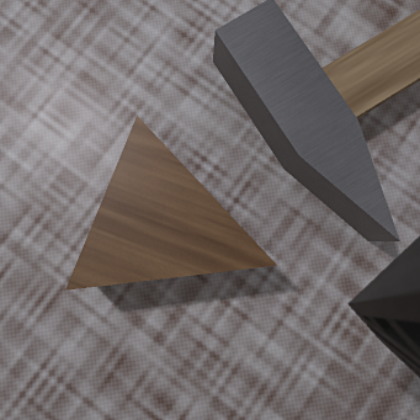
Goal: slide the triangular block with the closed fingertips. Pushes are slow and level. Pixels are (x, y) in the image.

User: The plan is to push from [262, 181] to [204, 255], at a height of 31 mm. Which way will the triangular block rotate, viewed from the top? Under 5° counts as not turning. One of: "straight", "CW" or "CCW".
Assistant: CW
